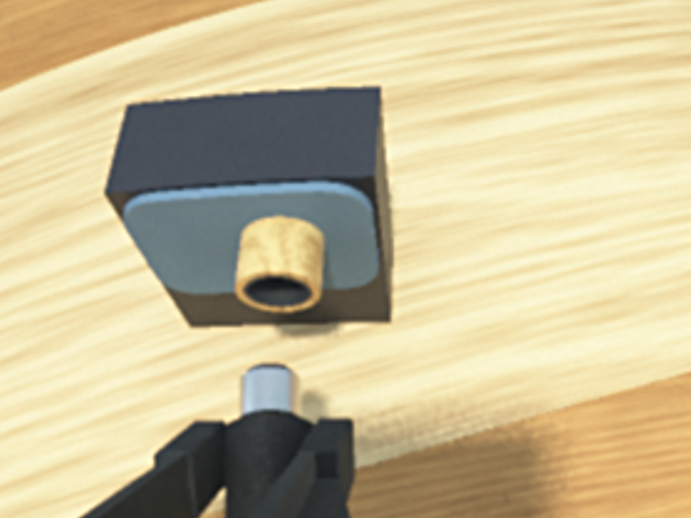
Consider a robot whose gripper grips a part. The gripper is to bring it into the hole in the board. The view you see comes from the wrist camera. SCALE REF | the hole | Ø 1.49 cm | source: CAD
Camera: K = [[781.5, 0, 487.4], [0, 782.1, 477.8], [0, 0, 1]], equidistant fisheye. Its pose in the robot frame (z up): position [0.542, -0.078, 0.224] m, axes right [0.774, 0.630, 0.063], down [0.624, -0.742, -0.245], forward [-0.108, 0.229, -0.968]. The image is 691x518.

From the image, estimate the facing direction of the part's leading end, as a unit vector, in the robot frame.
[-0.70, 0.72, -0.01]
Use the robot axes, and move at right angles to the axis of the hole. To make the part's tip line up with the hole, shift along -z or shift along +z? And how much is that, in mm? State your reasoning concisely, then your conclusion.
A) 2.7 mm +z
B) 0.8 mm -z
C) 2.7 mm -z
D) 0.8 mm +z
Move right ≈ 0.3 mm, along [0.74, 0.63, -0.22]
Move farther from the camera ≈ 2.7 mm, along [-0.17, -0.15, -0.97]
z: 0.3 × -0.22 + 2.7 × -0.97 = -2.7 mm
=> C
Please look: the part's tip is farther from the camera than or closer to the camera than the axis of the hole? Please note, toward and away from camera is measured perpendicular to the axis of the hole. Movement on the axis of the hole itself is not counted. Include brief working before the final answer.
Leading end at (269,371), hole at (277,292)
Gap along the axis ≈ 22.0 mm
Pushed straight in, it lands at (276,286)
Its miss has a component of 5.1 px closer to the camera
Scale that way ≈ 1.9 px/mm
Offset = 5.1 / 1.9 = 2.7 mm
=> closer
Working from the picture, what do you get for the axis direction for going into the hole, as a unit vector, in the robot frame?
[-0.65, 0.76, 0.00]
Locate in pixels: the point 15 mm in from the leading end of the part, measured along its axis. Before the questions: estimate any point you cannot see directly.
(269,433)
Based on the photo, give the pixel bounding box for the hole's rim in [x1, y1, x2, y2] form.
[247, 277, 307, 305]
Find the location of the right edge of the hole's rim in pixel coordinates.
(307,294)
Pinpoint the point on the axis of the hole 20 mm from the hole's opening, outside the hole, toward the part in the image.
(271,367)
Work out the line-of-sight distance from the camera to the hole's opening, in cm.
19.4 cm
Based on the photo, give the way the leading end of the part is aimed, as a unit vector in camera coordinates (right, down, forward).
[-0.09, -0.97, 0.24]
